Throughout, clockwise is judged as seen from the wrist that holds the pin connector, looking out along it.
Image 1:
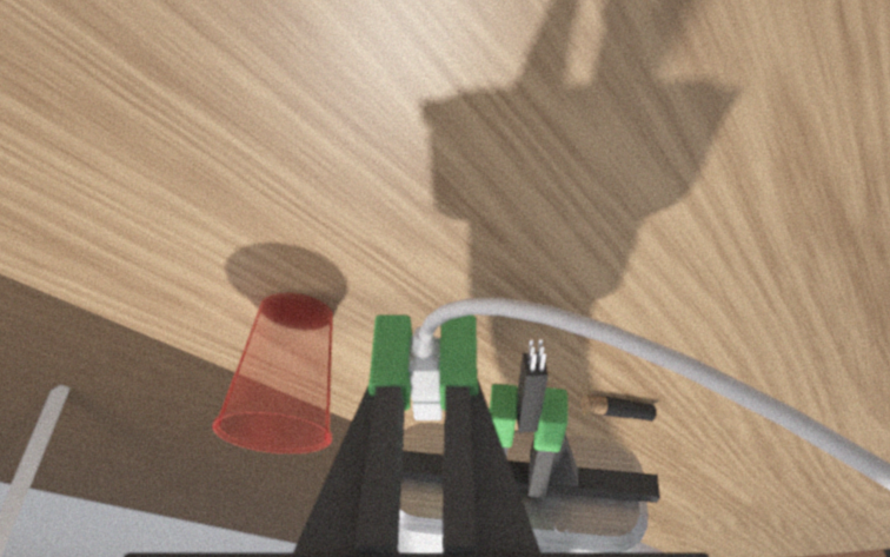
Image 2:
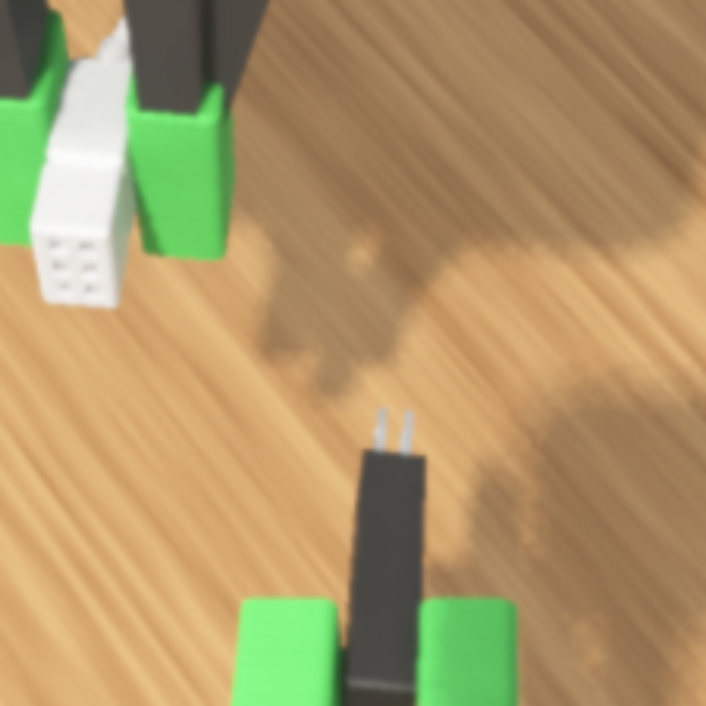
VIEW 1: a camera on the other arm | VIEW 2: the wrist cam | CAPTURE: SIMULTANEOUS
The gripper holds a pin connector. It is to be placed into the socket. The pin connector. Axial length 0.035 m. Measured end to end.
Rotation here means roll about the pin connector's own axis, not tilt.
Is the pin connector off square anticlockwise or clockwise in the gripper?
clockwise
